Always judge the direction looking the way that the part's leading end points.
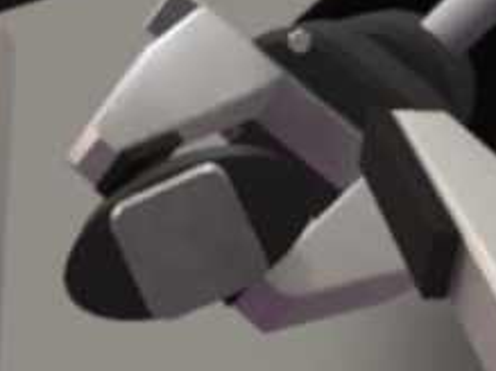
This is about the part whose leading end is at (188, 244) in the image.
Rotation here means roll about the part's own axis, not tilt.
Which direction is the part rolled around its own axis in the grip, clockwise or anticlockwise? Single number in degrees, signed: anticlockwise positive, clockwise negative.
25
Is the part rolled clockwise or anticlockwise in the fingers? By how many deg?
25° anticlockwise
